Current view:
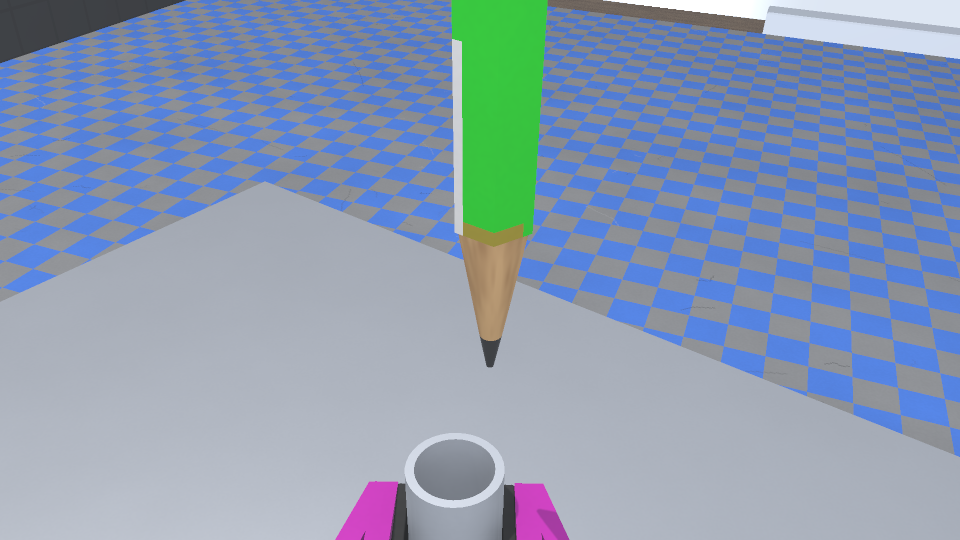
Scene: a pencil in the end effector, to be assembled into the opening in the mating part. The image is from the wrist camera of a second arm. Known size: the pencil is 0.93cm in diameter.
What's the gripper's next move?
Swing the pencil's back end 7 degrees away from the camera, pivoting on its leading end. Move the pencil 4.5 mm left and 1.7 mm towards the camera. Then guide it straight in.
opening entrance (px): [454, 468]
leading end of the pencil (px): [489, 364]
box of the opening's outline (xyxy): [414, 439, 494, 499]
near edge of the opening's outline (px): [453, 500]
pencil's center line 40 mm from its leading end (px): [497, 62]
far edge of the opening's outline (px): [455, 439]
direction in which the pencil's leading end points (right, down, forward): [-0.01, 0.77, 0.64]
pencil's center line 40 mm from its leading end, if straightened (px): [496, 43]
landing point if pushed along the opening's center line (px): [488, 459]
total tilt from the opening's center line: 7 degrees
